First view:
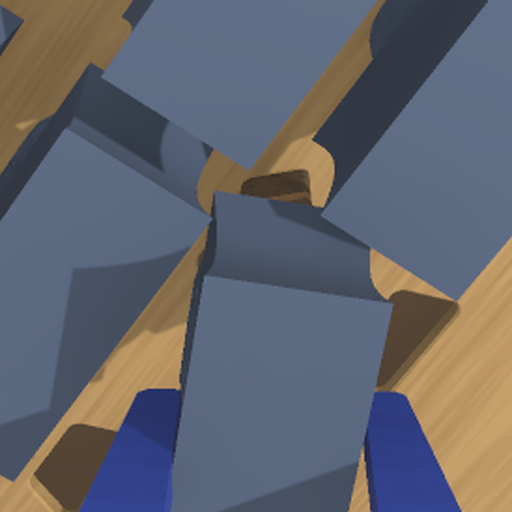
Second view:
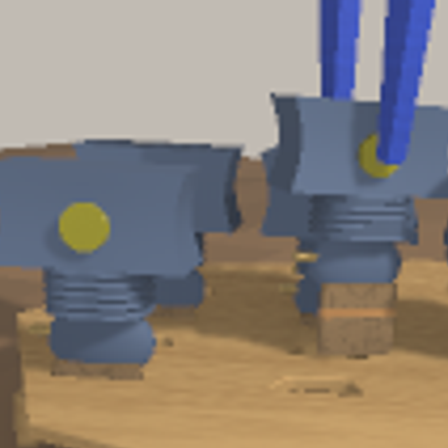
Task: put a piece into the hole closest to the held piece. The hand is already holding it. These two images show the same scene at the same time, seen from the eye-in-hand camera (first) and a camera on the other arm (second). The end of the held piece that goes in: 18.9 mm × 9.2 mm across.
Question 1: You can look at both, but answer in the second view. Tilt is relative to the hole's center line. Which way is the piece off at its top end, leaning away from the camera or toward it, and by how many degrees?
Away from the camera, 2°
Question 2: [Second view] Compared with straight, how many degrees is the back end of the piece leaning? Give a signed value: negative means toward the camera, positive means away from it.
+2°
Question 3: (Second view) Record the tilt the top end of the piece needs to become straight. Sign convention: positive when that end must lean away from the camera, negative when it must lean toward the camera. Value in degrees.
-2°
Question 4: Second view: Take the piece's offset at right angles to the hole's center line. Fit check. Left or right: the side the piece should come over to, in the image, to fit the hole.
Left
